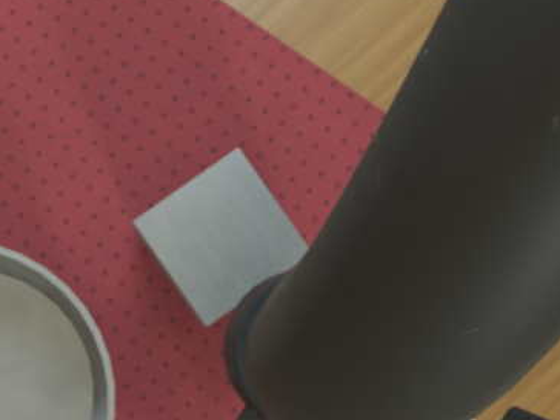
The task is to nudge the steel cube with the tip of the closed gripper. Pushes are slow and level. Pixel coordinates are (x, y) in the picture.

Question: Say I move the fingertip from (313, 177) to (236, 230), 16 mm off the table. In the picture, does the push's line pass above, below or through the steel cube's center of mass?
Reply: Through it

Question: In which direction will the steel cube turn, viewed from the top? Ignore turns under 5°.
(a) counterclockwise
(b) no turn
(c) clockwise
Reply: b
